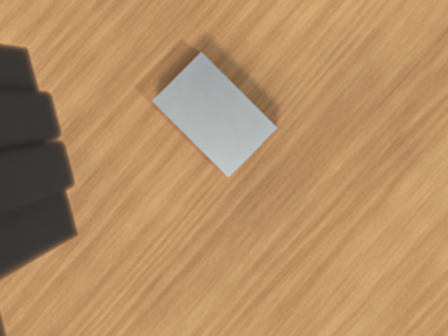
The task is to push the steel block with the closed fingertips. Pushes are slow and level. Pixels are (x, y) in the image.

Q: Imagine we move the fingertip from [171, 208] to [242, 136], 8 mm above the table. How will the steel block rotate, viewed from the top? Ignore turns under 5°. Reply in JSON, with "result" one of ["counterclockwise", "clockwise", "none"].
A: {"result": "counterclockwise"}
